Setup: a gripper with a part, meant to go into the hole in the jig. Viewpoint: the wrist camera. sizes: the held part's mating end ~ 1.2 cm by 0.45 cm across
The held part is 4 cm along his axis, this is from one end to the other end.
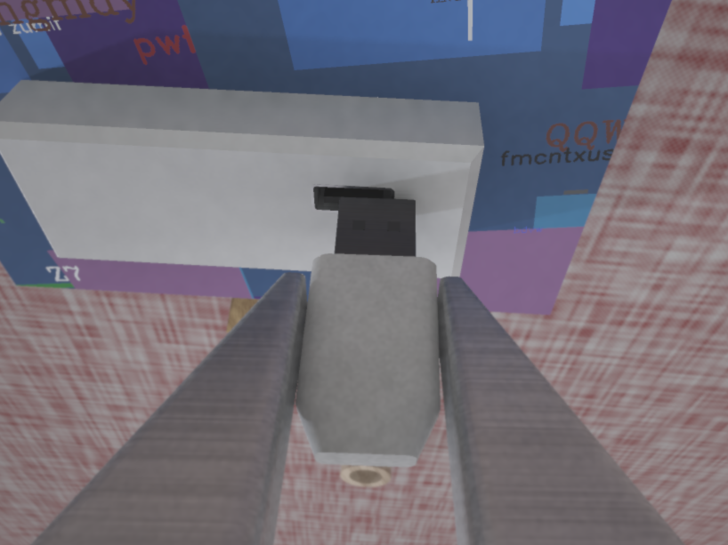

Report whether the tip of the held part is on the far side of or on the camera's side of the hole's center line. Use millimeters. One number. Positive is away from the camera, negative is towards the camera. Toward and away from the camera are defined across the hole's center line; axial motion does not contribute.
0

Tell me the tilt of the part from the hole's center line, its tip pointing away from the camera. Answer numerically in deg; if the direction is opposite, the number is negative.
-9

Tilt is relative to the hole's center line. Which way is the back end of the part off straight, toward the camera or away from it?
Away from the camera, by 9°.

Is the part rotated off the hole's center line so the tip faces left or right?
Left

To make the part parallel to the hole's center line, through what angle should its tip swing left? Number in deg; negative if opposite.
-2

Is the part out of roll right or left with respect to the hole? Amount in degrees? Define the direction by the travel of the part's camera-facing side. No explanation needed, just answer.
0 degrees

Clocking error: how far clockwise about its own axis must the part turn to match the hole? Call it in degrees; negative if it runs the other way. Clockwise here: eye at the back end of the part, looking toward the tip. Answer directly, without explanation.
0
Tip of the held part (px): (377, 206)
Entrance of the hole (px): (352, 199)
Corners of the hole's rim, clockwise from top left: (313, 185), (392, 190), (390, 213), (314, 209)
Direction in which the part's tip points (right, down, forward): [0.03, -0.81, 0.58]
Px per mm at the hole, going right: 6.2
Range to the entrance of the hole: 9.2 cm
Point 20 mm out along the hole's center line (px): (340, 296)

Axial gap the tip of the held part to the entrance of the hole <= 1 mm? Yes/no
Yes
